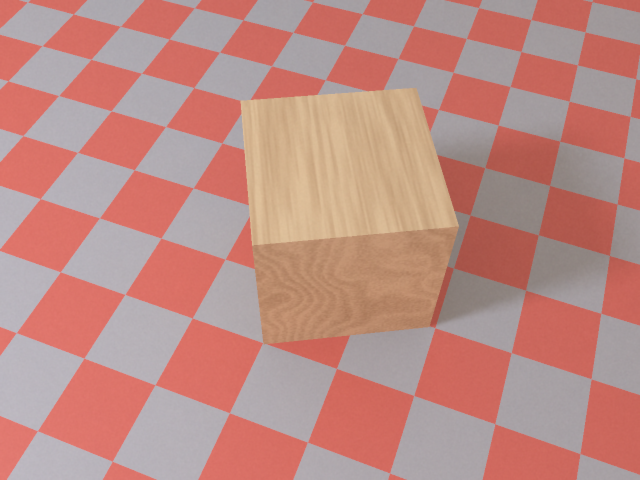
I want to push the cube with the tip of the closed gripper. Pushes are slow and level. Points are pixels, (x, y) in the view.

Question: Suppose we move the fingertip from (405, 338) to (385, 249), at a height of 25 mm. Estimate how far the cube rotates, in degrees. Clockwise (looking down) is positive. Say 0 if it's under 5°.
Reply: -24
